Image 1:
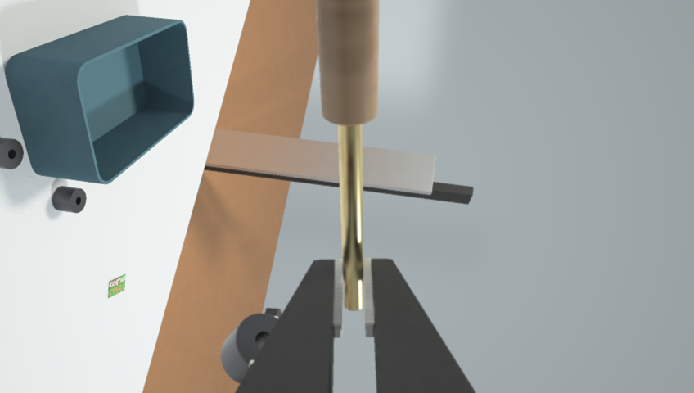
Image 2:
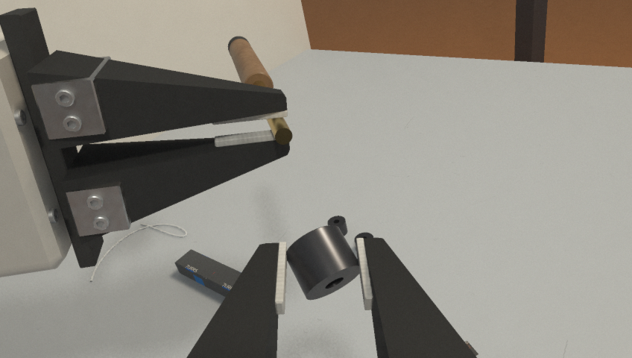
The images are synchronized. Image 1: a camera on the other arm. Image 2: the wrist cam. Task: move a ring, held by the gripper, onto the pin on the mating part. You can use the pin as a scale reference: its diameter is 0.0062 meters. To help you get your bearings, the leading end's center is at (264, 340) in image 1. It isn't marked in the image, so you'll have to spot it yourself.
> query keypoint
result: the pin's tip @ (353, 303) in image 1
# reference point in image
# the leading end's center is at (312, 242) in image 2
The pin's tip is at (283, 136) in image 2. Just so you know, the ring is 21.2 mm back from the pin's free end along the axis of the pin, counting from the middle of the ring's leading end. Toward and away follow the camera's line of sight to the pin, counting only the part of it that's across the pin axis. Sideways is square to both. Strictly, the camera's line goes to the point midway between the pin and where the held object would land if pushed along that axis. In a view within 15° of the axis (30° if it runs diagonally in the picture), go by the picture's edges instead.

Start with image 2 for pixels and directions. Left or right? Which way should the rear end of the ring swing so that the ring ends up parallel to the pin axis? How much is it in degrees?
Left, 5 deg
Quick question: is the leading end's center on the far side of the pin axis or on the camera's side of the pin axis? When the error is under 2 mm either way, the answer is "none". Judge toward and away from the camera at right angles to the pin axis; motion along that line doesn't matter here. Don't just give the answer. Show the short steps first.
Image 2: leading end at (312, 242), pin at (283, 136)
Image 1: leading end at (264, 340), pin at (353, 303)
Let g be the gap along the axis, d the offset away from image 2's camera, and s the offset to the right in image 2
s ≈ -6.1 mm
In image 2 it looks 36.4 mm out along the axis: 0.39 g + 0.92 d + 0.04 s = 36.4
In image 1 it looks 12.0 mm out along the axis: 0.7 g - 0.23 d - 0.68 s = 12.0
Solving: g = 21.3 mm, d = 30.8 mm
Final answer: Far side
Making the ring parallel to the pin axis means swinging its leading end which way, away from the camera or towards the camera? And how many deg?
Away, 34 deg
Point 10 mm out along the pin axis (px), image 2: (289, 147)
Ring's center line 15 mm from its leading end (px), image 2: (333, 280)
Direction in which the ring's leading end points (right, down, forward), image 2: [-0.46, -0.77, 0.44]
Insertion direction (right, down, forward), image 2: [-0.24, -0.43, 0.87]
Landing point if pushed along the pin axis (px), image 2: (299, 211)
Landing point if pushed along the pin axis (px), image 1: (257, 296)
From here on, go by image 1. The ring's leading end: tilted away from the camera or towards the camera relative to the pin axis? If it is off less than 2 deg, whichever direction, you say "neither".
Towards
